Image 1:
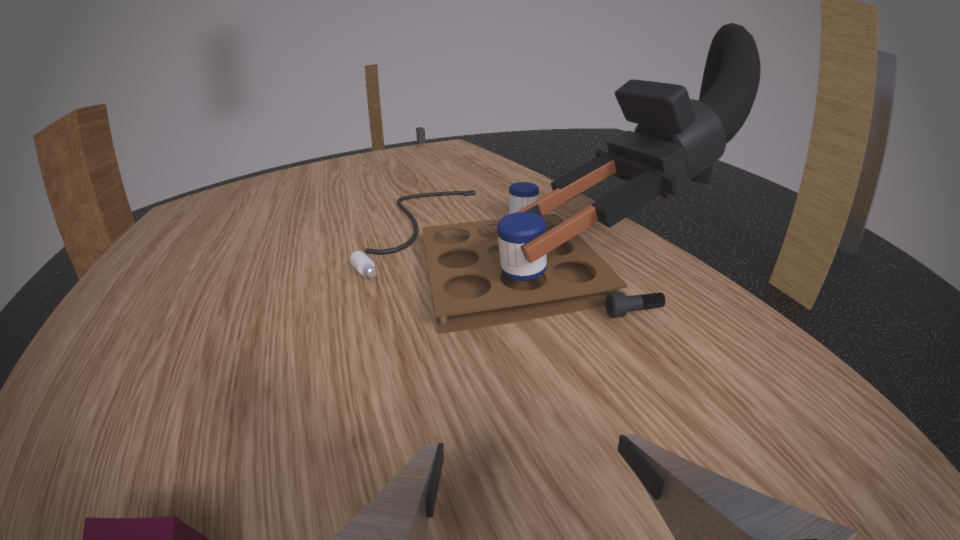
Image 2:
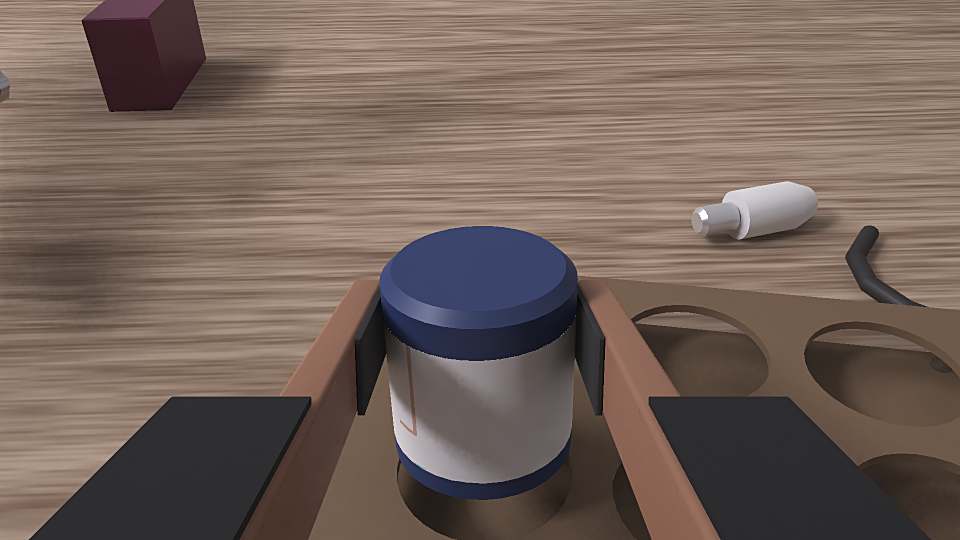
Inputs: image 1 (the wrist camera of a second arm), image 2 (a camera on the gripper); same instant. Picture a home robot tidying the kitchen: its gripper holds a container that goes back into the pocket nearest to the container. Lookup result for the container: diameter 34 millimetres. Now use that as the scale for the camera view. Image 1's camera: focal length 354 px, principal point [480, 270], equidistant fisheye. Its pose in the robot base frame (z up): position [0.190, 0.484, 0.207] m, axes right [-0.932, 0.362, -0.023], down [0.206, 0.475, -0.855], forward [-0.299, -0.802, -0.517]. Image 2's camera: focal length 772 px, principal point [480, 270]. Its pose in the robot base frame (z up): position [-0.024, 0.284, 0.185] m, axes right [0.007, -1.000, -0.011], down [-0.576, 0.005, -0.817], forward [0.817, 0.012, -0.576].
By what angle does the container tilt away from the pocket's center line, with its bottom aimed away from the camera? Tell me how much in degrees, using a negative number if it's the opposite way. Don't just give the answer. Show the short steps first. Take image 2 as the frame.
If it were straight, the container would be seen about 42° from end-on
It's seen about 48° from end-on
Its top leans 48 - 42 = 6° away from the camera, so its bottom points towards the camera
Answer: -6
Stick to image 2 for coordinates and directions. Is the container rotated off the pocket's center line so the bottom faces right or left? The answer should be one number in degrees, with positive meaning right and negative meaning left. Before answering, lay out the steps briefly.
Bottom at [483, 442]
30 mm back along its center line: [479, 313]
If it were straight, that would be at [482, 323]
The difference has a component of 2.3 px left
At about 5.7 px/mm, that's 2.3 / 5.7 = 0.4 mm
Its top leans asin(0.4 / 30) = 1° that way, so its bottom points right
Answer: 1
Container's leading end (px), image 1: [524, 269]
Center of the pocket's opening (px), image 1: [523, 277]
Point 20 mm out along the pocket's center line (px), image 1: [524, 254]
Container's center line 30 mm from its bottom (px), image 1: [521, 233]
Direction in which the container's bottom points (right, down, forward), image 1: [0.12, 0.82, 0.56]
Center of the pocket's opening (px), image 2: [484, 467]
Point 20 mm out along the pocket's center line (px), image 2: [483, 396]
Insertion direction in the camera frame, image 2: [0.01, 0.82, 0.58]
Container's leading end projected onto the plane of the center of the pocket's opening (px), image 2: [483, 468]
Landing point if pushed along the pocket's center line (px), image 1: [523, 277]
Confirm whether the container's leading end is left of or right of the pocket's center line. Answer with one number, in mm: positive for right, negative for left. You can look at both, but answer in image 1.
0.3
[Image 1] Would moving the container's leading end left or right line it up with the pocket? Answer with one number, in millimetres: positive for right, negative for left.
-0.3
